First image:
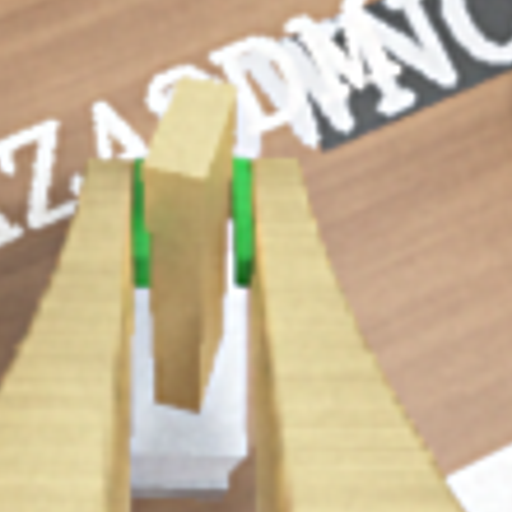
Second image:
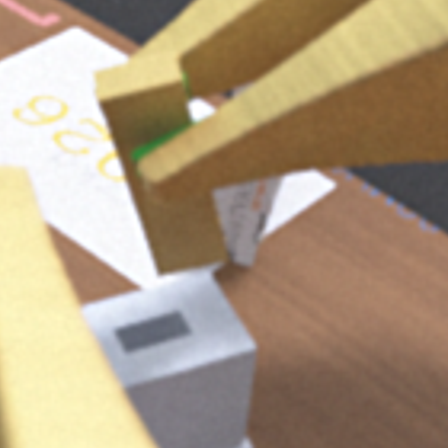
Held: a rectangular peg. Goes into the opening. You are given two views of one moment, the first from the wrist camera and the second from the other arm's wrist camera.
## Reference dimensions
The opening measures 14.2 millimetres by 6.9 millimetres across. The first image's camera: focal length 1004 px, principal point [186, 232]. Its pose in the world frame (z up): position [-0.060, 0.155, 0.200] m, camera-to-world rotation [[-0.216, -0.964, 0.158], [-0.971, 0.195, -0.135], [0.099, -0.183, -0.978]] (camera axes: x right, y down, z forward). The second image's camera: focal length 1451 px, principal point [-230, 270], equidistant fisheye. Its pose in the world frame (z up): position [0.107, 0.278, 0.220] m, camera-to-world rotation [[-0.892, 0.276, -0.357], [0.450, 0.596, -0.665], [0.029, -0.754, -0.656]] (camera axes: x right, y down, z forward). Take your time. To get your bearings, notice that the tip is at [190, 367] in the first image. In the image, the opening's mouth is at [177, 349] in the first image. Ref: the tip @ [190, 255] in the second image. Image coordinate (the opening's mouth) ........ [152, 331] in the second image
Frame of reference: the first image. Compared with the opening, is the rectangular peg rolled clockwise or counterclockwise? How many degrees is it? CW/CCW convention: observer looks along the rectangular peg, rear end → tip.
16° clockwise

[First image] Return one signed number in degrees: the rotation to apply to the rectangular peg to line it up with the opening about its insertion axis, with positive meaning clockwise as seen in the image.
-16

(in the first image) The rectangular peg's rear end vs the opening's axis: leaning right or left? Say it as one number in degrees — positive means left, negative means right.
6

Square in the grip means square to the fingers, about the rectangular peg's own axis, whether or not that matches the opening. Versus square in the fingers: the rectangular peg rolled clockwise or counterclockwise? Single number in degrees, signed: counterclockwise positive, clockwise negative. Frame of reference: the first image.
-16

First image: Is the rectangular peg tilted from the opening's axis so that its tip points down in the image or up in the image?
down

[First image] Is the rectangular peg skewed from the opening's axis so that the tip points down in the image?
yes

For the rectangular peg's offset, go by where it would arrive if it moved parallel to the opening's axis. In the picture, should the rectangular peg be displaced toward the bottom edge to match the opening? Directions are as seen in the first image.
No

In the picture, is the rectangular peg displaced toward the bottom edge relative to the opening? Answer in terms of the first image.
Yes
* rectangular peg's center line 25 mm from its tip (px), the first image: [191, 268]
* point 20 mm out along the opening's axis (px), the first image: [191, 315]
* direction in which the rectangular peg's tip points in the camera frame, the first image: [0.00, 0.61, 0.79]
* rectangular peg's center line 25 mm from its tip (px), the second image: [166, 174]
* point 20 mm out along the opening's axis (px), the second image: [156, 255]
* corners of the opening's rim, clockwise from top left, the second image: [112, 329], [179, 309], [193, 333], [125, 353]
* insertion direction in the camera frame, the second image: [0.15, 0.72, 0.68]
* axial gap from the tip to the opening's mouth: 17 mm
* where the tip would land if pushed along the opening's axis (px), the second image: [186, 320]
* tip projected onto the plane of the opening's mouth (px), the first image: [179, 392]
